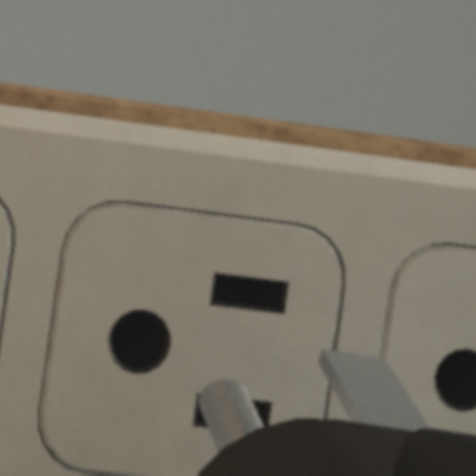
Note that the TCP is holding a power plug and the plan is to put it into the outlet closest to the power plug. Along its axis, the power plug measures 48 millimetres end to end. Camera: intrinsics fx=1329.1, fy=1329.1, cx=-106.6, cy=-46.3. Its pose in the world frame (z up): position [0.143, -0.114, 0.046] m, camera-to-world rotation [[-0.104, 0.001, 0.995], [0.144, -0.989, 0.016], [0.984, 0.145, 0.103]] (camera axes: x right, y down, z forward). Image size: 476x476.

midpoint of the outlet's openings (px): (193, 348)
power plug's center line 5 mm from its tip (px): (296, 439)
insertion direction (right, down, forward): [-0.10, 0.00, 0.99]
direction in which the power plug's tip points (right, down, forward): [-0.03, -0.30, 0.95]
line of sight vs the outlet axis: 24 deg
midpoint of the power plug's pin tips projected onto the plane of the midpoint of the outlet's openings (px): (240, 371)
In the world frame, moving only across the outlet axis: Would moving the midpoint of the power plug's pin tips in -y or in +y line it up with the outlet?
+y
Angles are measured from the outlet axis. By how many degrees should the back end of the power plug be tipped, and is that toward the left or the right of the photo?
4°, toward the right.
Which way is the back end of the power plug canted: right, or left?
It's canted left.
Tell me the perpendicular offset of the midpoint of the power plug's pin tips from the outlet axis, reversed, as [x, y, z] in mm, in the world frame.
[0.0, 1.8, -5.4]
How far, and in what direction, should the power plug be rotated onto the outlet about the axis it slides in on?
2 degrees counterclockwise
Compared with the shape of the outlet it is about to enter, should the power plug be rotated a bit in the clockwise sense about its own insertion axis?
No
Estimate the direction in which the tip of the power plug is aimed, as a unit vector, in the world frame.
[0.95, 0.31, 0.03]
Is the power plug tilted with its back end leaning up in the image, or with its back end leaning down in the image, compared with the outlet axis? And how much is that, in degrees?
18 deg down
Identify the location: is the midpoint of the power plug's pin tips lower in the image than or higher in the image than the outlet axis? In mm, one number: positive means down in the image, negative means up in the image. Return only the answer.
2.6
